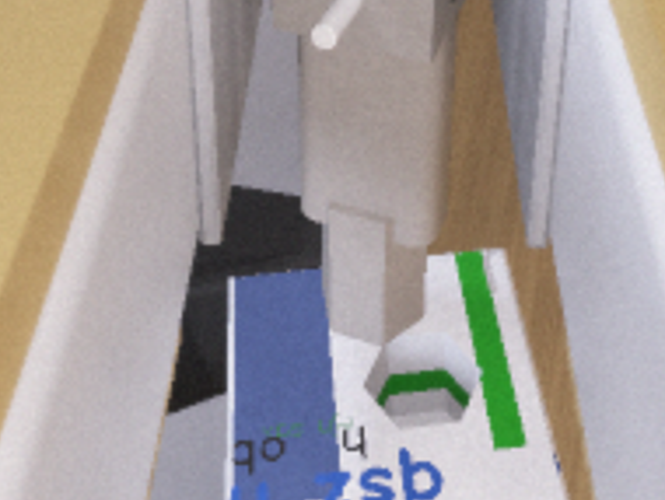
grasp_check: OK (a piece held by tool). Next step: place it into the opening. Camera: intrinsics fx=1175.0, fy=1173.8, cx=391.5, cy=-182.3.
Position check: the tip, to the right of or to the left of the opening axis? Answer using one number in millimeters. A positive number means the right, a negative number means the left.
-5

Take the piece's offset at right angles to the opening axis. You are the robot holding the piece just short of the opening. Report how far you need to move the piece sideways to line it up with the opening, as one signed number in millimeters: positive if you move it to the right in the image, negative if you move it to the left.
+5 mm

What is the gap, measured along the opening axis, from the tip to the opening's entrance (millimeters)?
11 mm

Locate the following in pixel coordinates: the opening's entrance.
[422, 378]

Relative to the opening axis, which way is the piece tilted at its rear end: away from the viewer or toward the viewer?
Away

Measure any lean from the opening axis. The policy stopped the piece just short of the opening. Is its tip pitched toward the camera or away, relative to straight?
Its tip is pitched toward the camera.

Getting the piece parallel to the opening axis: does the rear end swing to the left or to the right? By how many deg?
Left, 3°

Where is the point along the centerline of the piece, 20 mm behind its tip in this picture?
[375, 150]

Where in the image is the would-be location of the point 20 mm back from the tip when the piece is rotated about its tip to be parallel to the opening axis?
[364, 155]

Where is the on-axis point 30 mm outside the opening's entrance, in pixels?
[416, 162]

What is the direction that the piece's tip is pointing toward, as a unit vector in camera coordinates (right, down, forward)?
[-0.02, 0.91, 0.41]

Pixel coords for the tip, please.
[372, 305]

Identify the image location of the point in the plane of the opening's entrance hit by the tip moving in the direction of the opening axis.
[376, 376]

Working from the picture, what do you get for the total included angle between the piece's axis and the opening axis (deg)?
4°
